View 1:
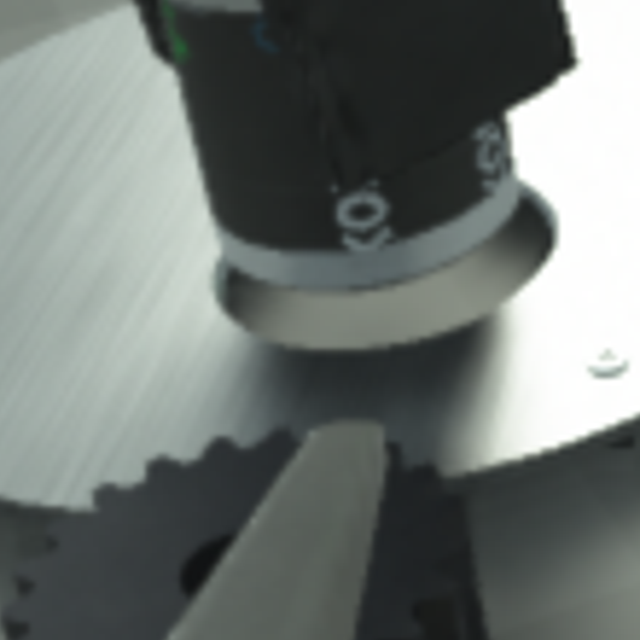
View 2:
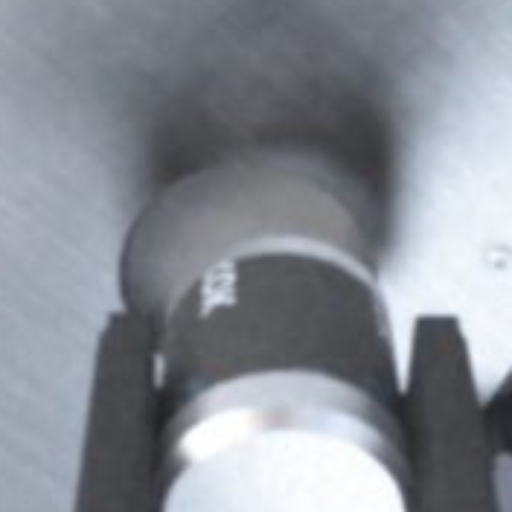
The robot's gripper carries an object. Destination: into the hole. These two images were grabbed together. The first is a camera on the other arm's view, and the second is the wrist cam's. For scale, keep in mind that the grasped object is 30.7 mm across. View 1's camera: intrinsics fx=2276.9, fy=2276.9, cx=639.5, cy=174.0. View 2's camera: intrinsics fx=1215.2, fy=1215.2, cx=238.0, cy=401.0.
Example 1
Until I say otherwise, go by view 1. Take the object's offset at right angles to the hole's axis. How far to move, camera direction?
5.0 mm away from the camera.
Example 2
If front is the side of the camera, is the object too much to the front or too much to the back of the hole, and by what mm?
Too much to the front, 5.0 mm.
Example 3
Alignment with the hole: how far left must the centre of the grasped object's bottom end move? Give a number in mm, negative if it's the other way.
-0.9
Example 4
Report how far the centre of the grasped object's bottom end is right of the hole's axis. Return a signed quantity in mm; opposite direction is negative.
-0.9
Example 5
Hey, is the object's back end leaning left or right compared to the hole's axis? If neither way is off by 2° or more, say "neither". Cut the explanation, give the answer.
neither
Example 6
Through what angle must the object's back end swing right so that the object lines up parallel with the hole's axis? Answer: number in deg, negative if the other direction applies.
0.0
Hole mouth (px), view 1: [387, 249]
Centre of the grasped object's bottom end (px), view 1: [372, 221]
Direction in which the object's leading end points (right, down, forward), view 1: [0.12, 0.86, 0.49]
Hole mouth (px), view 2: [247, 282]
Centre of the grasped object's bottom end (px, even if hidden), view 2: [278, 325]
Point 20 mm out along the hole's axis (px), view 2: [246, 368]
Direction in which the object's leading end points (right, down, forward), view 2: [0.01, -0.62, 0.78]
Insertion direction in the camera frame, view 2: [0.01, -0.62, 0.78]
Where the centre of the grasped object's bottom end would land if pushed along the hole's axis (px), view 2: [277, 299]
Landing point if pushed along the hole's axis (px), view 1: [383, 275]
